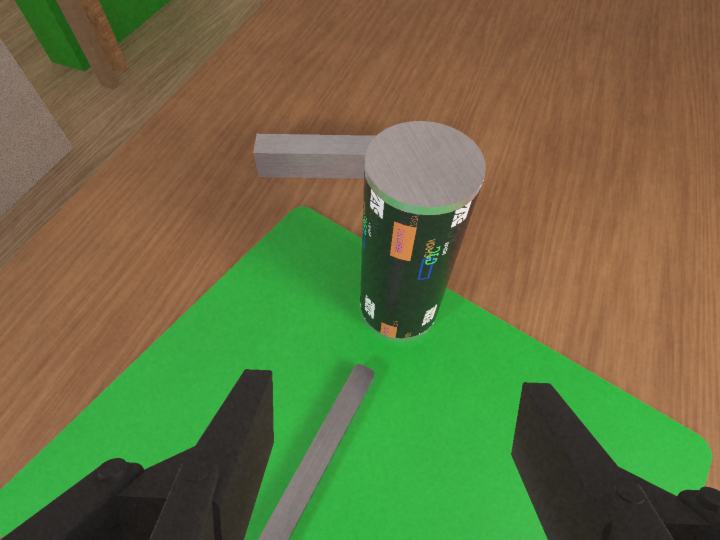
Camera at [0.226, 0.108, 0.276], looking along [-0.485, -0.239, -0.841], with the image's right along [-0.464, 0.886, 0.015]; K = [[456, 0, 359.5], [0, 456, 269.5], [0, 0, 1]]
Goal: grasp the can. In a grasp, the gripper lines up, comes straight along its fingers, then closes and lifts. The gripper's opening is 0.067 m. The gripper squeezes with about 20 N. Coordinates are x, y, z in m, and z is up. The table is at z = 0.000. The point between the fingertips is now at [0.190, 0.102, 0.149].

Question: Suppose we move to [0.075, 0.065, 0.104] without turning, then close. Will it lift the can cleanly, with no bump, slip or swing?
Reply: Yes.

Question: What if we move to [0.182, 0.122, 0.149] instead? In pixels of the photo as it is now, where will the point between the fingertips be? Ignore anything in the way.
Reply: [473, 424]

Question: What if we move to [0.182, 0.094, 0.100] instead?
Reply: [373, 419]
